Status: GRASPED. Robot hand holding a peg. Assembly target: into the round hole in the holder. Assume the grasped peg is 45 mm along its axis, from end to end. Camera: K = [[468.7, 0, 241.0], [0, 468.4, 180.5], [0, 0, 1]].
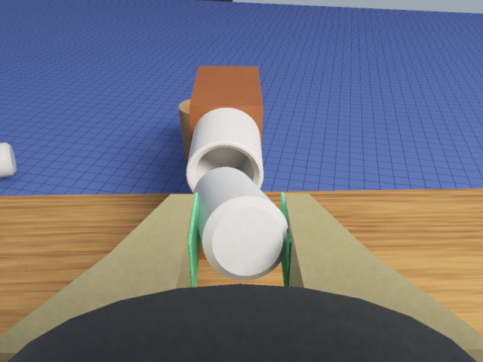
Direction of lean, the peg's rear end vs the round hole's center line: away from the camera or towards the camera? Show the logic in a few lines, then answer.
Tip at [223, 197]
30 mm back along its center line: [237, 223]
If it were straight, that would be at [220, 260]
The difference has a component of 32.5 px towards the camera
At about 3.08 px/mm, that's 32.5 / 3.08 = 10.6 mm
Its rear end leans asin(10.6 / 30) = 21° that way, so its tip points away from the camera
Answer: Towards
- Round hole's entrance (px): [224, 176]
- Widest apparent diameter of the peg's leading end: 50 px
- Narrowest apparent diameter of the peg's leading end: 48 px
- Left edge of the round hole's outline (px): [195, 174]
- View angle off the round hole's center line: 31 deg
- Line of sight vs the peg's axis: 14 deg
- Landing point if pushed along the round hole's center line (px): [224, 176]
